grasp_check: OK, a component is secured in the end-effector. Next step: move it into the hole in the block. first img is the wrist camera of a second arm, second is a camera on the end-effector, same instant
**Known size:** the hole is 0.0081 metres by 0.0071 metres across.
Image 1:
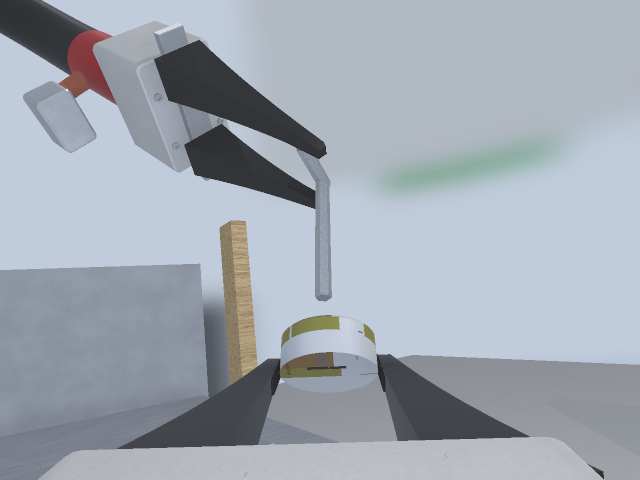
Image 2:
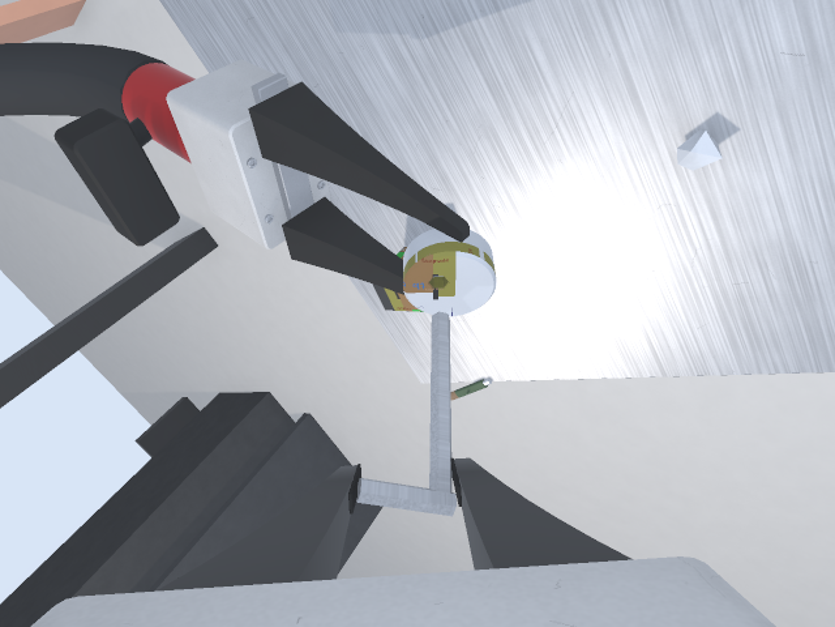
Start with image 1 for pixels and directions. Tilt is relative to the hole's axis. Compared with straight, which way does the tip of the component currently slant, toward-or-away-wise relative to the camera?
Away from the camera

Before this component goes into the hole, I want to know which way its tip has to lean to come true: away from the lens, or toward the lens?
Toward the lens

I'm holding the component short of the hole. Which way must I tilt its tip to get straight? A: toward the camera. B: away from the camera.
A

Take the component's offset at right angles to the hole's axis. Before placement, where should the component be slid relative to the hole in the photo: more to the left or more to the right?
It should be slid more to the left.

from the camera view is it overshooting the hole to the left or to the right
to the right

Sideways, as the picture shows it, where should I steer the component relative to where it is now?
Further left
